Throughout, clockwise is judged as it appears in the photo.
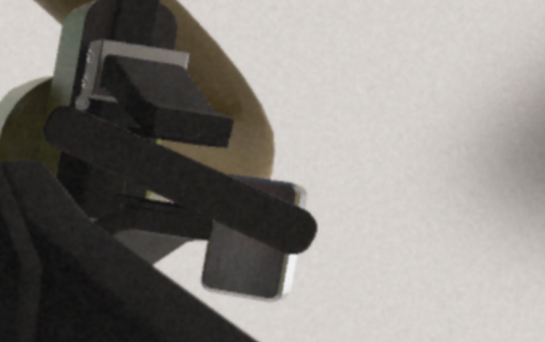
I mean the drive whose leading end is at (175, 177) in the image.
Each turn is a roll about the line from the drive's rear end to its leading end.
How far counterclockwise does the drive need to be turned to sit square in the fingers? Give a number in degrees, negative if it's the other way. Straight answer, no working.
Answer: 16
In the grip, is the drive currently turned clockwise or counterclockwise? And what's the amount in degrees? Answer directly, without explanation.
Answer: clockwise, 16°
